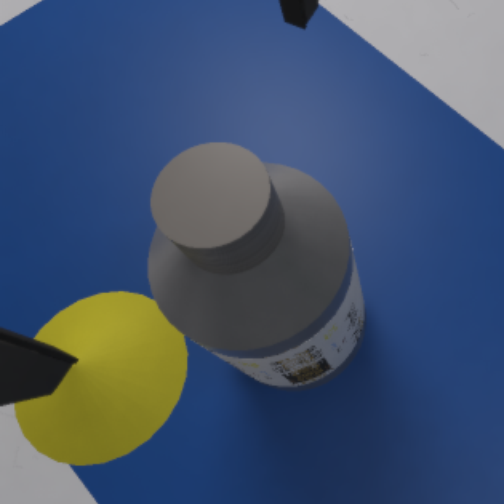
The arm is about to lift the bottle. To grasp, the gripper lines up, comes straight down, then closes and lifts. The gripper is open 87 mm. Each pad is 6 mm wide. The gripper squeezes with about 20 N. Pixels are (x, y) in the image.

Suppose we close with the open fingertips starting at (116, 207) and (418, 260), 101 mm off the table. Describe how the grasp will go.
It's held firmly, and lifts cleanly.
